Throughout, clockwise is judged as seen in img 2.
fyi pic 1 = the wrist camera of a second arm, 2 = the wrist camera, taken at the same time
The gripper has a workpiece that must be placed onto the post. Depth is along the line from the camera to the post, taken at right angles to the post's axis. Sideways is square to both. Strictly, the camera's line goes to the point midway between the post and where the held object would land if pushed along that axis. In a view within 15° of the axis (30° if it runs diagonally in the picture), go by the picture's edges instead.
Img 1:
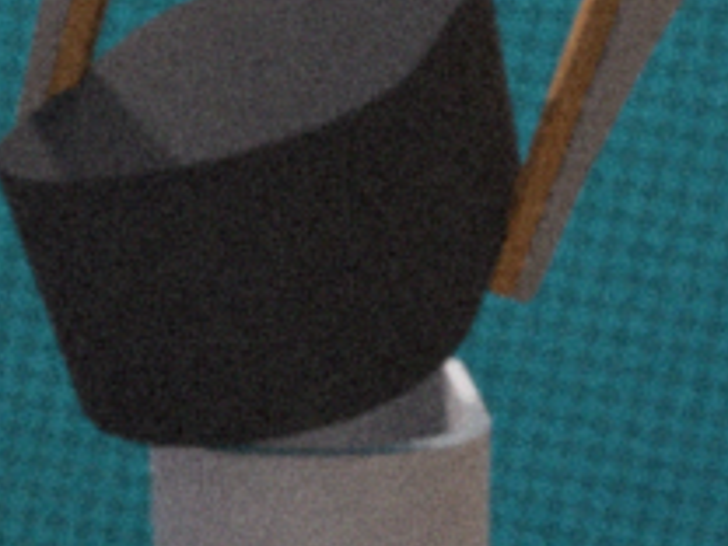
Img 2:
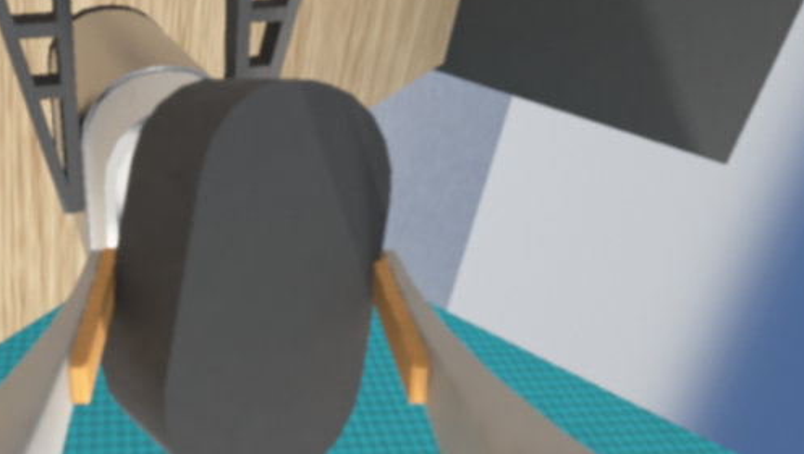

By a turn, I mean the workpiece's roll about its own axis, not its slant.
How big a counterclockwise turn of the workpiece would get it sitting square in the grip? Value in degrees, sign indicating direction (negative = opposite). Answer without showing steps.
11

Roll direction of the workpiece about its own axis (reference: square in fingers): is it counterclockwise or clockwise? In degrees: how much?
11 deg clockwise
